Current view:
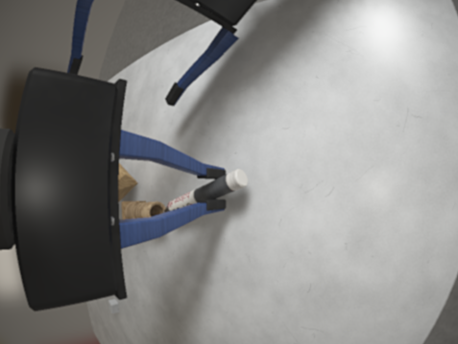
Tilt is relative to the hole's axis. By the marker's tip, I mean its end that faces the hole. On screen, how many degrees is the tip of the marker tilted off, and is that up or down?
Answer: 13°, down

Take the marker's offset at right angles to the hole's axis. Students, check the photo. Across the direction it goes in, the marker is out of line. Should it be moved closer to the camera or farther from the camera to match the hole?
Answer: Closer
